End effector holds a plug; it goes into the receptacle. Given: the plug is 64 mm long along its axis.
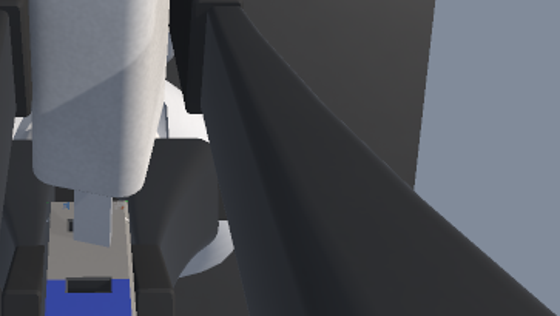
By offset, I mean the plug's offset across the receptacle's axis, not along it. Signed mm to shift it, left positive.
2.2 mm
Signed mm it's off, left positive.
-2.2 mm
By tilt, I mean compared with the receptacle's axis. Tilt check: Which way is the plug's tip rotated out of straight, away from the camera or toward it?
The tip is rotated 2° toward the camera.
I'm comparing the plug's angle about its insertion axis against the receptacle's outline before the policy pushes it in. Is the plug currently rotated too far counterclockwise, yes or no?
No.
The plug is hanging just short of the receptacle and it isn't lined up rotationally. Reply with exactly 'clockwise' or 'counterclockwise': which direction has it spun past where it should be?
clockwise
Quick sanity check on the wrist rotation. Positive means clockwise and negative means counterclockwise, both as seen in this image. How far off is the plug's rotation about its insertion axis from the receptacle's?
15°
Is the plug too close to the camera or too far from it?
Too far
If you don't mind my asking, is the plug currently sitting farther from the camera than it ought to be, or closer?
farther
